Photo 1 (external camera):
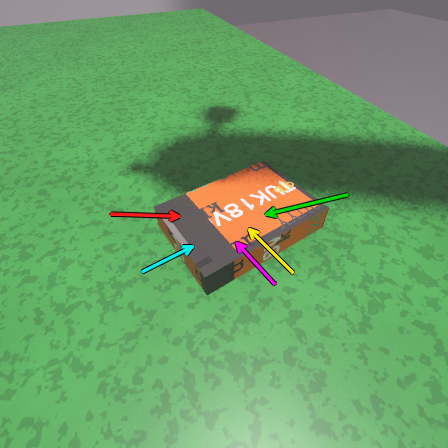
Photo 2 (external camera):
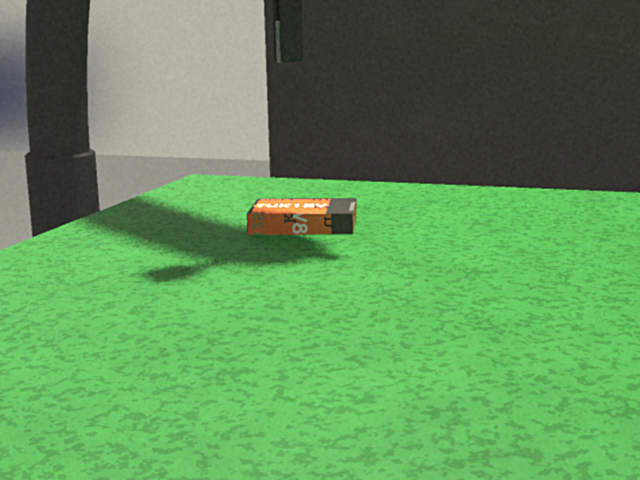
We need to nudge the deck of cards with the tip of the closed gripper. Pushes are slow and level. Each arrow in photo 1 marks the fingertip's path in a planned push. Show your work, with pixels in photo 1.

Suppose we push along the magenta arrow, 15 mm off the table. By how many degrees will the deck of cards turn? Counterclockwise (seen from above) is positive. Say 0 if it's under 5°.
Center of mass: [240, 217]
Path: [274, 283] to [237, 243]
Looking along the push, its line passes 18 mm left of the center of mass.
Pushing on the left turns it clockwise.
Answer: -14
